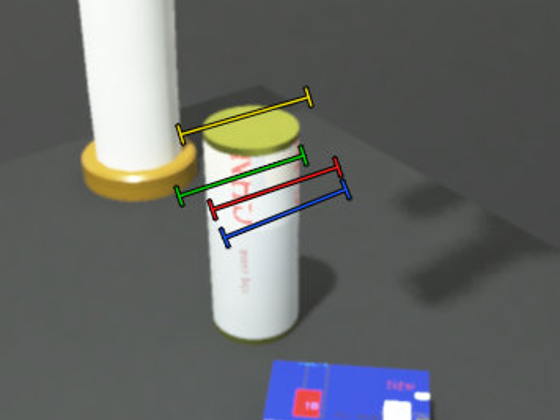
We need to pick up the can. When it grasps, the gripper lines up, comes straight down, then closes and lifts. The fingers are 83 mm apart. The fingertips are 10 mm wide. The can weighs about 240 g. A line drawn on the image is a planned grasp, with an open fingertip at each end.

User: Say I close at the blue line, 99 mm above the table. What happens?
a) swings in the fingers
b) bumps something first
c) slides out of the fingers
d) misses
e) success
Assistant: d
